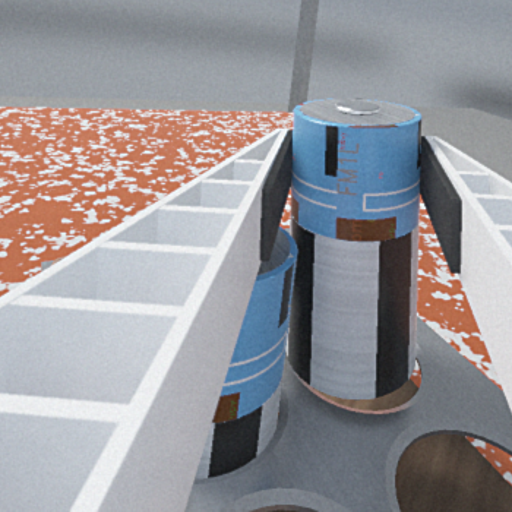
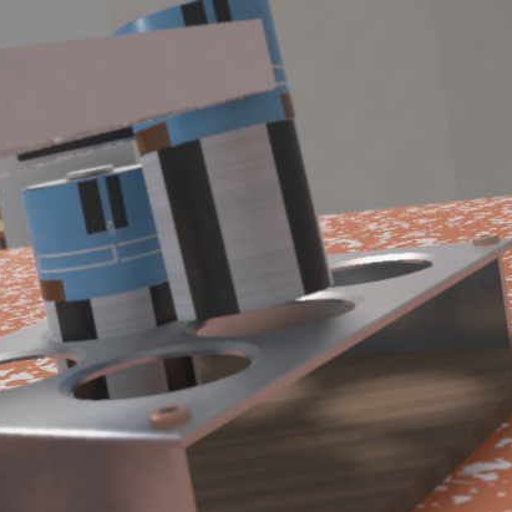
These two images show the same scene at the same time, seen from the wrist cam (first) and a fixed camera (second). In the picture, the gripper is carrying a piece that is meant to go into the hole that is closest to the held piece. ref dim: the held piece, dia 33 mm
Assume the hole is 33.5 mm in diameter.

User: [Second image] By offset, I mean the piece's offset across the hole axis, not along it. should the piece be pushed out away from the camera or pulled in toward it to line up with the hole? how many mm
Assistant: pulled in toward the camera, 0.9 mm
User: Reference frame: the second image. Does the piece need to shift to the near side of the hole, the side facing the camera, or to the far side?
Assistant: near
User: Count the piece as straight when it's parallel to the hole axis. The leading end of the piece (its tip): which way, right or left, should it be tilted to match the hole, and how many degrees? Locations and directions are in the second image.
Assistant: Left, 3°
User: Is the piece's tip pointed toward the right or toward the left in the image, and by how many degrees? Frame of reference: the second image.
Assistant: Toward the right, 3°
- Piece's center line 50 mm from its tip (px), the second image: (200, 68)
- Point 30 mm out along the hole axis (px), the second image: (248, 171)
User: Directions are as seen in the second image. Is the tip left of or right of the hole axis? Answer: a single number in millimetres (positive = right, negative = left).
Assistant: -3.3
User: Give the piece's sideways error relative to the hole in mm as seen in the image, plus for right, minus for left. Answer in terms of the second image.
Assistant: -3.3 mm
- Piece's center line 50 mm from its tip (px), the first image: (355, 152)
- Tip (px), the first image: (350, 349)
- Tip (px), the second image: (255, 302)
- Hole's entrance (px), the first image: (357, 354)
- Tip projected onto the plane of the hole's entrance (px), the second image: (257, 314)
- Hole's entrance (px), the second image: (272, 313)
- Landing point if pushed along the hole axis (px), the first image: (349, 359)
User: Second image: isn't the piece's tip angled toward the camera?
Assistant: yes
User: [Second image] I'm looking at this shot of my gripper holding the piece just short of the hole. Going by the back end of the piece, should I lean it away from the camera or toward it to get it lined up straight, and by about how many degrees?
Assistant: Toward the camera, 4°
